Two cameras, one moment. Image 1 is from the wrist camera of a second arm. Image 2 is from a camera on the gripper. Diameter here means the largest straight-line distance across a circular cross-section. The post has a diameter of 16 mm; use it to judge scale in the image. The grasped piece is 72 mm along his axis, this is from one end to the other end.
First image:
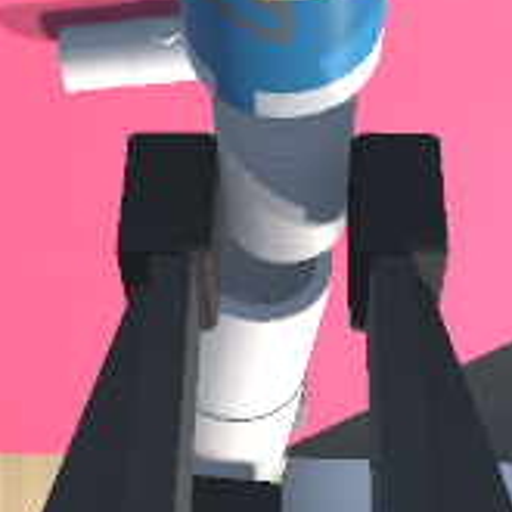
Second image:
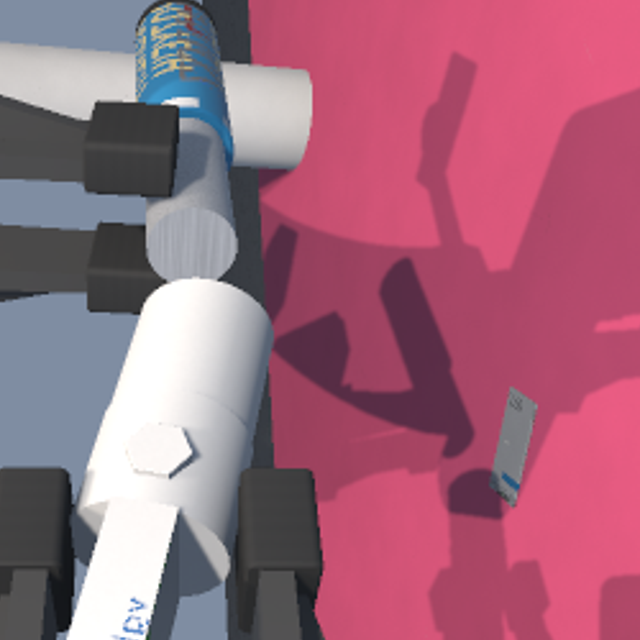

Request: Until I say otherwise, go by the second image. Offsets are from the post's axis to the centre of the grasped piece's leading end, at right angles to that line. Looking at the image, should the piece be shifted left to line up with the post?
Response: Yes
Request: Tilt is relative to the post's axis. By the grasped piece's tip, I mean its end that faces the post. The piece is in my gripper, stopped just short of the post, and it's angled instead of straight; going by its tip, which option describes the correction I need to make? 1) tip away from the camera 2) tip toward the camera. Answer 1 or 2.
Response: 1
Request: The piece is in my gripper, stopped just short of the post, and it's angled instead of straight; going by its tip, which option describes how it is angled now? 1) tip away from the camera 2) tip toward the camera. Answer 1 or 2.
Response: 2
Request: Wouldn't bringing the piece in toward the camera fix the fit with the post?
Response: Yes
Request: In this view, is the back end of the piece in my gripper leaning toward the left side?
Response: Yes
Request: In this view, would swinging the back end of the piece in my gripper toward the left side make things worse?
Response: Yes
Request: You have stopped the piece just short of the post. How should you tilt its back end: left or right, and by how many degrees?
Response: Right, 14°
